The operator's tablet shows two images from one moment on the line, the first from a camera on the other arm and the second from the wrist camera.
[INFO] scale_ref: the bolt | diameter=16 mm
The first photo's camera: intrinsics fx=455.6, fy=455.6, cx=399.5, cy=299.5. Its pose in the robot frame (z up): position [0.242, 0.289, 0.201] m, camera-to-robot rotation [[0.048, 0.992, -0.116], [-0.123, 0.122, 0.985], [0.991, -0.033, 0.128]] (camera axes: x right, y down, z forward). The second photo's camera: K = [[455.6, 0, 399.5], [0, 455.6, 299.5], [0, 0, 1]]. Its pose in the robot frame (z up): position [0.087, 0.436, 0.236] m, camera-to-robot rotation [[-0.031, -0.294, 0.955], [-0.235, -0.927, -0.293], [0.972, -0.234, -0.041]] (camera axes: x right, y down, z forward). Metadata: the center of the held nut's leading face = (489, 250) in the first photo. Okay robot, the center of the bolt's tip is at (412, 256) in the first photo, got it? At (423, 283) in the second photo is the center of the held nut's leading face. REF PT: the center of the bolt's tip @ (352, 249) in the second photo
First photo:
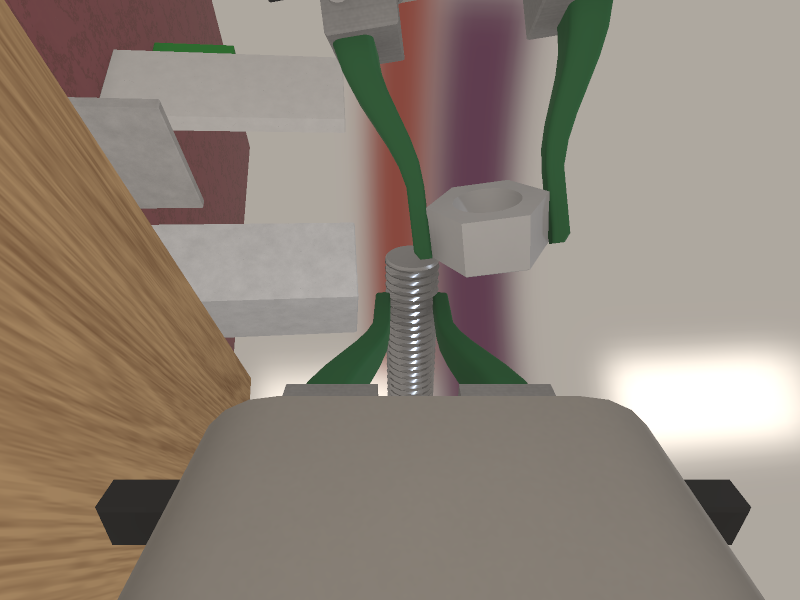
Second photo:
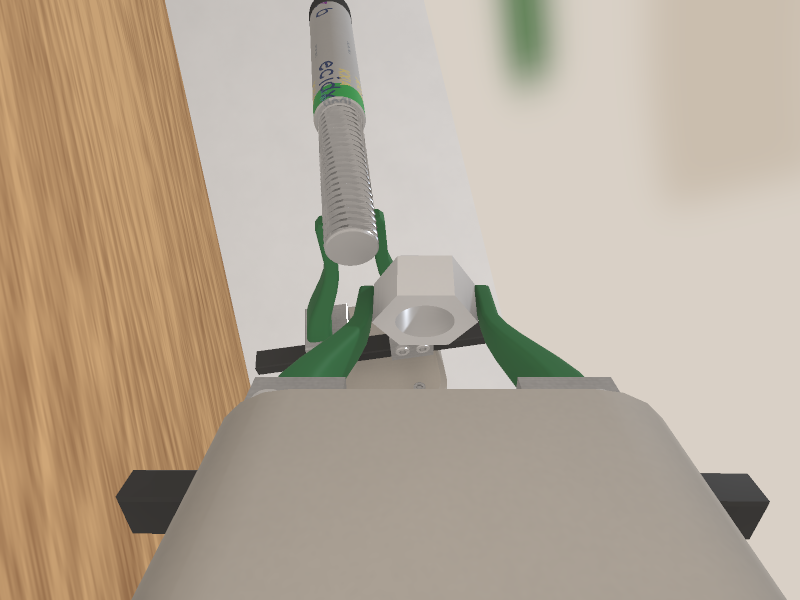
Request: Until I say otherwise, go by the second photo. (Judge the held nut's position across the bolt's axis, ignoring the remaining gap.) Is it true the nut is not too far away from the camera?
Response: No
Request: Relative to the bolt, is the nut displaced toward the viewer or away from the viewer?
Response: Away from the viewer
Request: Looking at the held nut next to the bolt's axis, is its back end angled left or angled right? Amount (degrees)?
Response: left, 8 deg
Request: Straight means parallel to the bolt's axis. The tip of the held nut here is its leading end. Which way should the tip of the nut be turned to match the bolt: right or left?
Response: Left
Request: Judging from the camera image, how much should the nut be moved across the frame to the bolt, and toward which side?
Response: 19.1 mm toward the left
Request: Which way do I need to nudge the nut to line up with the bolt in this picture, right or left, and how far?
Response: Left, 19.1 mm
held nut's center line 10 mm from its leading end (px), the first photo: (487, 213)
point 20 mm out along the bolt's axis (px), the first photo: (413, 187)
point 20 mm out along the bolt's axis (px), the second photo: (357, 307)
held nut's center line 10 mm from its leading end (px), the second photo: (424, 311)
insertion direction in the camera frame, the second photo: [-0.13, -0.81, 0.57]
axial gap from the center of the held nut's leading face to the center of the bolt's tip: 6.9 mm
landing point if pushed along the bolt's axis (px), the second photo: (420, 265)
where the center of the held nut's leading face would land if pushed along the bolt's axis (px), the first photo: (486, 274)
